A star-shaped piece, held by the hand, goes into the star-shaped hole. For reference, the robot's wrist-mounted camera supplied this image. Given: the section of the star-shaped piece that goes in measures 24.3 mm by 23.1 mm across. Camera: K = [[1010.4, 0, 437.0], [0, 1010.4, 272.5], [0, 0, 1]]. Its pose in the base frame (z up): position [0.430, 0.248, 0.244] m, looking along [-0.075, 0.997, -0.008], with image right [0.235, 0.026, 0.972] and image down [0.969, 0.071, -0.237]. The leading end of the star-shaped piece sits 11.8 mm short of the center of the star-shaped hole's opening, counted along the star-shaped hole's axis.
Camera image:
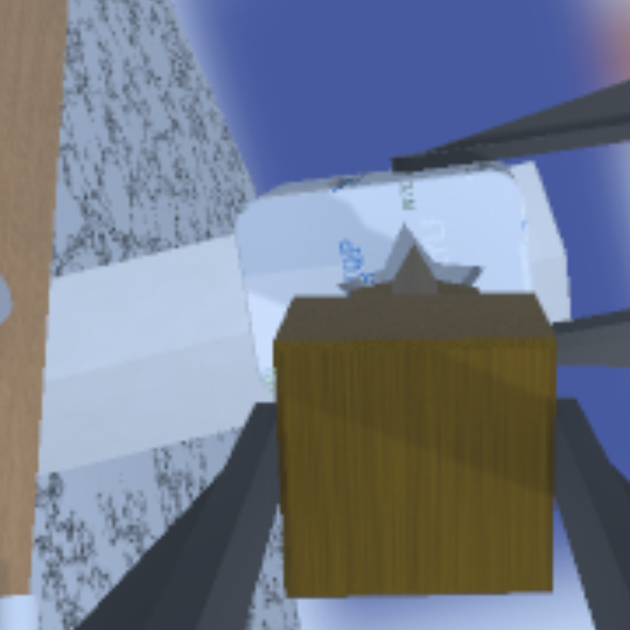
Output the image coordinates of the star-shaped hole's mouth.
[413, 299]
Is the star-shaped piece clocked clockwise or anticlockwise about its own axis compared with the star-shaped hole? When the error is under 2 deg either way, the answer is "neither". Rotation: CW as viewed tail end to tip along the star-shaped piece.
clockwise
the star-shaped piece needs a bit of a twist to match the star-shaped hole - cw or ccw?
ccw
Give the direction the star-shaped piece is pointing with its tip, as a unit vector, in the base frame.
[-0.30, 0.95, 0.02]
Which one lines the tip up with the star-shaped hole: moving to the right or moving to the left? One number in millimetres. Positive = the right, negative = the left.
-0.8
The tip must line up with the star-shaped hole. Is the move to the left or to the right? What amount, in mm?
left, 0.8 mm
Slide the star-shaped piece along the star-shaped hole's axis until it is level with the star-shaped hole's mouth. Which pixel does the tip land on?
[417, 296]
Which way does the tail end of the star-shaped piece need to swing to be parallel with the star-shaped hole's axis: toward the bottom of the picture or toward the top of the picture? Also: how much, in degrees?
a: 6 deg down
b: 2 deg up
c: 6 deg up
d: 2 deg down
b
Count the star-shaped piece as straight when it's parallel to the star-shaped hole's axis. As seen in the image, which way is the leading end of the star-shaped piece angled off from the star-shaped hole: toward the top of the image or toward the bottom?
top
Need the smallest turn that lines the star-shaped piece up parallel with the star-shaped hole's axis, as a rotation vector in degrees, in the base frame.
[2, 1, -3]
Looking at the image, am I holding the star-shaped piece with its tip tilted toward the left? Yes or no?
Yes
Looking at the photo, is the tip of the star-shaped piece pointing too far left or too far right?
It's pointing too far left.
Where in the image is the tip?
[414, 309]
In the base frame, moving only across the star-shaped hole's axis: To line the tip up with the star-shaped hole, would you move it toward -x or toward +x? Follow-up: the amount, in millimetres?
+x, 0.5 mm
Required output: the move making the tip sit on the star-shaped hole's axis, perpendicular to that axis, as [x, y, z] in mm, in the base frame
[0.5, 0.2, -1.0]
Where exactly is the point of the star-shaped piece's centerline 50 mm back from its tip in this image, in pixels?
[416, 400]
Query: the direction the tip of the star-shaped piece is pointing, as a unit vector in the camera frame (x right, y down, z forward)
[-0.03, -0.22, 0.97]
